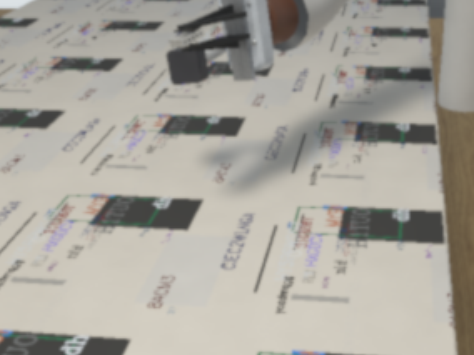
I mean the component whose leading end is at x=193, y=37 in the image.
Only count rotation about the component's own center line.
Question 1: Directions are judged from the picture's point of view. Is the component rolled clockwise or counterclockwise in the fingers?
Counterclockwise
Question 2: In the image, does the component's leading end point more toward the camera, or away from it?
Toward
